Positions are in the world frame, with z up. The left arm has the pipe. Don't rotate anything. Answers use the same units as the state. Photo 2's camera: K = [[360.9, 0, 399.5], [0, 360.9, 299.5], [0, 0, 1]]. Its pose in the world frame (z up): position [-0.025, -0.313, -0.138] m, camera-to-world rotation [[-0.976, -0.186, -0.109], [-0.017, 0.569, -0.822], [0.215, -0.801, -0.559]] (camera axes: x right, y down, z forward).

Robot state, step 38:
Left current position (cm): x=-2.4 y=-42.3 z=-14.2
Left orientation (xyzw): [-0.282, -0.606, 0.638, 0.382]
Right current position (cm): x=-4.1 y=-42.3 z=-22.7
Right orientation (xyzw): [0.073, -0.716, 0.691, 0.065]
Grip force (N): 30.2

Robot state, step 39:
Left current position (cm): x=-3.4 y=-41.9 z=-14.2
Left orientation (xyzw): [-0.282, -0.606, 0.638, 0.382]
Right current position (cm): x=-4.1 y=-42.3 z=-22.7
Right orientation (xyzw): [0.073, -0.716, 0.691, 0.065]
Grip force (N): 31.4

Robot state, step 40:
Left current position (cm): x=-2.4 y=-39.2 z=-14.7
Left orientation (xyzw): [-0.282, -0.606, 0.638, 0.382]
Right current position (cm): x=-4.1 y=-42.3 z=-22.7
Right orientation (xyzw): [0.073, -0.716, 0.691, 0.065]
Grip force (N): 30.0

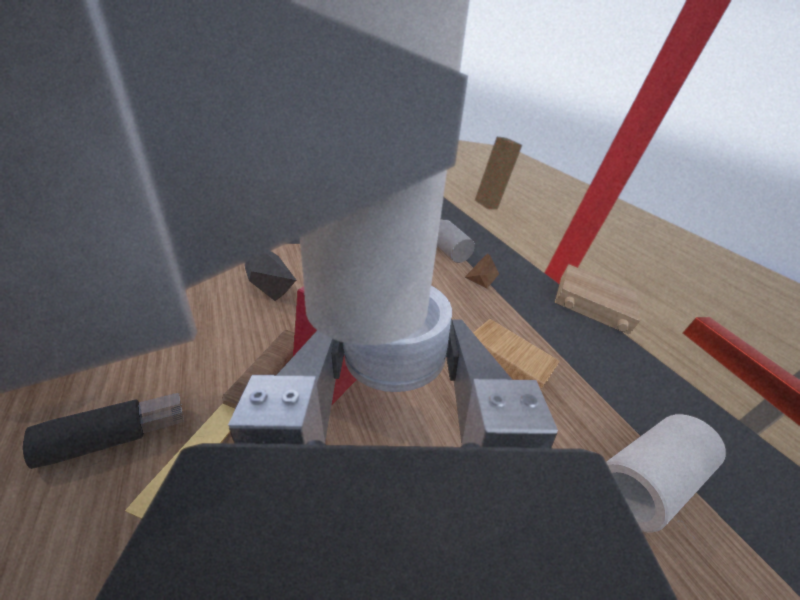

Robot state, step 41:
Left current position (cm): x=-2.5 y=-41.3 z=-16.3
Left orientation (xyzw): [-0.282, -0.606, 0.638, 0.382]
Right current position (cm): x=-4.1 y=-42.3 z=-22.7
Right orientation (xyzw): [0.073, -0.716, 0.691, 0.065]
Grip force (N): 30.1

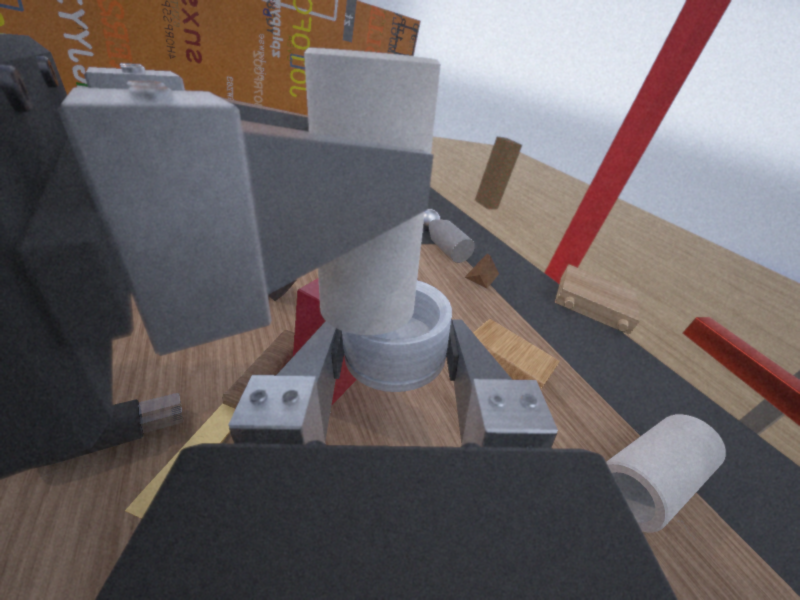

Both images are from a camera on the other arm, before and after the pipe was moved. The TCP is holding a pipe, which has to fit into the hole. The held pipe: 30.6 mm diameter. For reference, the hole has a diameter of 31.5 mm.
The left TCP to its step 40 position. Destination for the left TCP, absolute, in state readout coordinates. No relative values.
x=-2.4 y=-39.2 z=-14.7

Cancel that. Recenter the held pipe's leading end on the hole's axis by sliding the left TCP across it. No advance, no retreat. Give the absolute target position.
x=-3.4 y=-42.0 z=-16.1
